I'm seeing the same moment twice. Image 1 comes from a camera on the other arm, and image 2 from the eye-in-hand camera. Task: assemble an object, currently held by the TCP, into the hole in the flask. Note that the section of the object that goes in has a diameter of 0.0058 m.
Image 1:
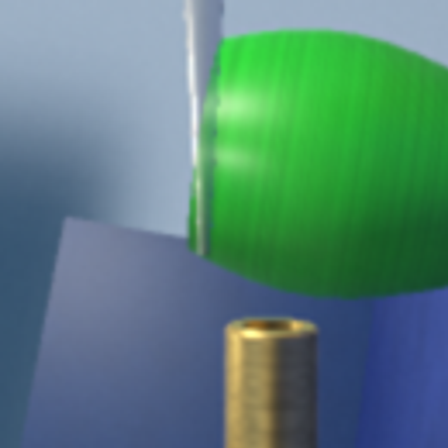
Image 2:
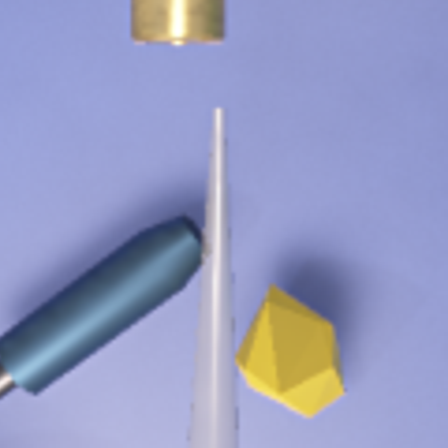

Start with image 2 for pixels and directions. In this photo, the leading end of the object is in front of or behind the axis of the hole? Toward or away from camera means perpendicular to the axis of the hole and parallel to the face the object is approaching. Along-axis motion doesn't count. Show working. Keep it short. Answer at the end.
Image 2: tip at (219, 108), hole at (177, 41)
Image 1: tip at (204, 253), hole at (272, 325)
Let g be the gap along the axis, d the offset away from image 2's camera, and s the offset to the right in image 2
s ≈ 4.2 mm
In image 2 it looks 6.3 mm out along the axis: 1.0 g + 0.05 d = 6.3
In image 1 it looks -7.3 mm across the axis (right is positive): 0.99 d + 0.14 s = -7.3
Solving: g = 6.7 mm, d = -8.0 mm
Final answer: in front
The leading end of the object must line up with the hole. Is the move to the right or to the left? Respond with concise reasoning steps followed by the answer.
Tip at (219, 108), hole at (177, 41)
Gap along the axis ≈ 6.7 mm
Pushed straight in, it lands at (220, 38)
Its miss has a component of 43.0 px to the right
Scale that way ≈ 10.31 px/mm
Offset = 43.0 / 10.31 = 4.2 mm
Final answer: left
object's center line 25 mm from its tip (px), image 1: (204, 25)
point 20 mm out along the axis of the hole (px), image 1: (272, 134)
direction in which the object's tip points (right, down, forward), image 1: [0.00, 1.00, -0.01]
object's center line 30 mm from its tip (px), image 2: (214, 420)
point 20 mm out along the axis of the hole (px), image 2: (174, 239)
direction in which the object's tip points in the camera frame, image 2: [0.01, -1.00, -0.04]
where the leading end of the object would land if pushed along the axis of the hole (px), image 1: (204, 315)
